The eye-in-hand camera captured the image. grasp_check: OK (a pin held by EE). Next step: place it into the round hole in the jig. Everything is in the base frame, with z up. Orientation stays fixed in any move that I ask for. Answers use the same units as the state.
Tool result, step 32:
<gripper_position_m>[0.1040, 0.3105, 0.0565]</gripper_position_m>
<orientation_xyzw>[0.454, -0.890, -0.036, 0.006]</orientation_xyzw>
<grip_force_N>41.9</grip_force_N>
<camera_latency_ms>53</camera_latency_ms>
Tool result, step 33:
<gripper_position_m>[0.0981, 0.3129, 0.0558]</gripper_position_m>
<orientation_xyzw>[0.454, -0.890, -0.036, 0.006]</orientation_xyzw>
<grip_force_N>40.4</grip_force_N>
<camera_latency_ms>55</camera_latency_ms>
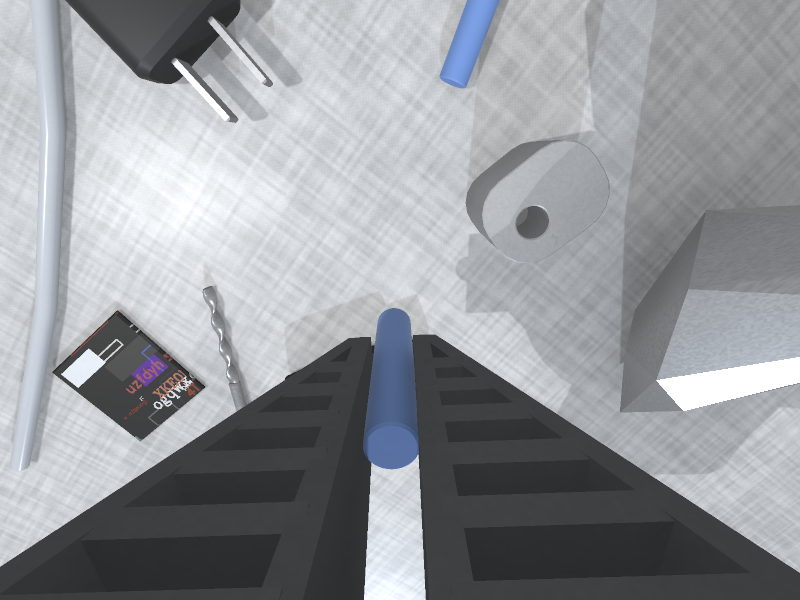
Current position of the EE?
[0.0981, 0.3129, 0.0558]
